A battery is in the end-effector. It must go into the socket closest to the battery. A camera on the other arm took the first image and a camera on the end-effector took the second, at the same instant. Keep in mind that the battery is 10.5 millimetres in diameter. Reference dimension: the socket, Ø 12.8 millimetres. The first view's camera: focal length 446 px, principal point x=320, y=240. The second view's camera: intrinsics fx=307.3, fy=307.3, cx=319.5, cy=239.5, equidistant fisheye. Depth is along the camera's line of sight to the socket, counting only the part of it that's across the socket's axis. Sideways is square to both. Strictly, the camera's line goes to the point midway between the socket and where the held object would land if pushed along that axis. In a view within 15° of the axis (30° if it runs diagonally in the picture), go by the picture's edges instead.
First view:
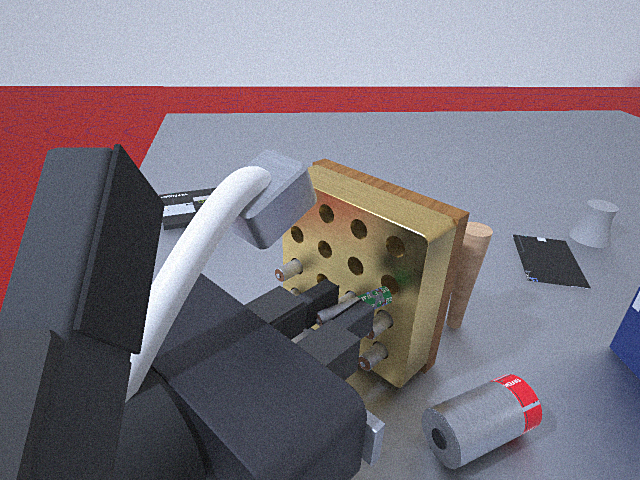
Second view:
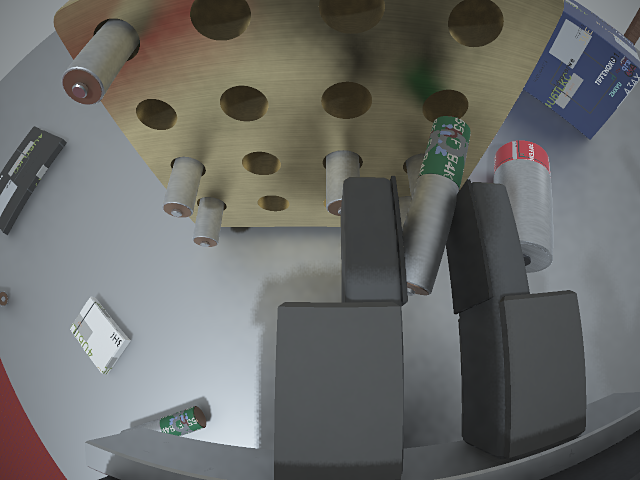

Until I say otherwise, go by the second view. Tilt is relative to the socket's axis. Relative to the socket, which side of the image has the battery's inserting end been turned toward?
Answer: Right
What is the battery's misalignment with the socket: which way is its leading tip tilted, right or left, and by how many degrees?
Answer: Right, 23 degrees
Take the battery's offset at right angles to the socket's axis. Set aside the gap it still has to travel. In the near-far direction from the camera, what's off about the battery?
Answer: It's too far from the camera.
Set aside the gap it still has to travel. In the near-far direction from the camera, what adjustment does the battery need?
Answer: Move it nearer the camera.
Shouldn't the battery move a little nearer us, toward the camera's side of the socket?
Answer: Yes
